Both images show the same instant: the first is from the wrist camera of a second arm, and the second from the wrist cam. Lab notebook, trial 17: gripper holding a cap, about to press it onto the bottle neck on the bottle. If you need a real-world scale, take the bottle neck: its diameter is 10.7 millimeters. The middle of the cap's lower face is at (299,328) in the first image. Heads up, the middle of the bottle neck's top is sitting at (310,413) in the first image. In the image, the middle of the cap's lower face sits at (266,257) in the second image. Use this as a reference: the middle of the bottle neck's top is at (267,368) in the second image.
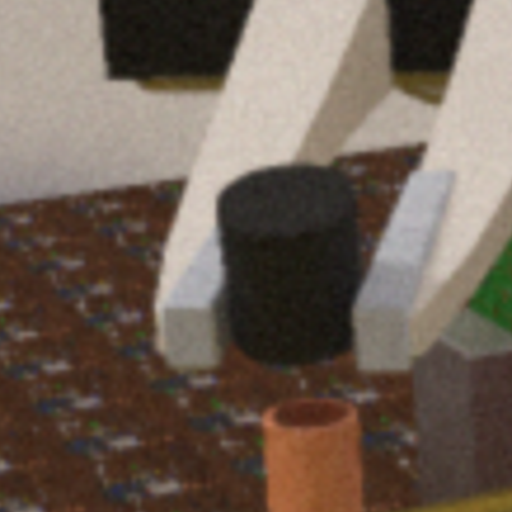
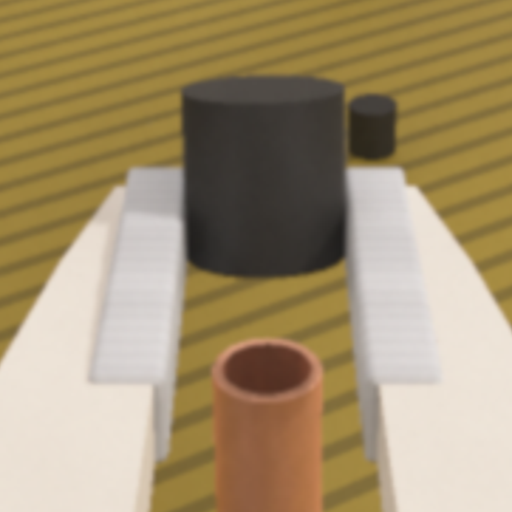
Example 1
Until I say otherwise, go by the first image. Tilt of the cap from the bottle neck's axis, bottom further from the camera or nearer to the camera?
further
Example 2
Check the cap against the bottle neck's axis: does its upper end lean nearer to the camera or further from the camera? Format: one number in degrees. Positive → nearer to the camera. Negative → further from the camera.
+15
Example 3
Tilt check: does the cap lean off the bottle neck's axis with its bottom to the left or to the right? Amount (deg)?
3° right
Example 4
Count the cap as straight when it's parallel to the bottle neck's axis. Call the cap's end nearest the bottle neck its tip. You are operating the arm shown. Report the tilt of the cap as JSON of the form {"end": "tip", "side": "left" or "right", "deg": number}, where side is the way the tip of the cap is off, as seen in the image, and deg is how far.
{"end": "tip", "side": "right", "deg": 3}
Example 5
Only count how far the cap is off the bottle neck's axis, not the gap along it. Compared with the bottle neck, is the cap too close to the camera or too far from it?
Too close
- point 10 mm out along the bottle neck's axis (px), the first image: (305,327)
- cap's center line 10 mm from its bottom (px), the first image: (291,249)
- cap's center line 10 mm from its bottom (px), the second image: (264,155)
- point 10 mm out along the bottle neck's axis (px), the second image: (266,280)
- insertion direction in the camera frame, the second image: [0.01, 0.88, 0.47]
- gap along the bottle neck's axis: 10.8 mm
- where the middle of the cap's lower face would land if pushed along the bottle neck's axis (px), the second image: (267,351)
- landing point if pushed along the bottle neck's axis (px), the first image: (305,423)
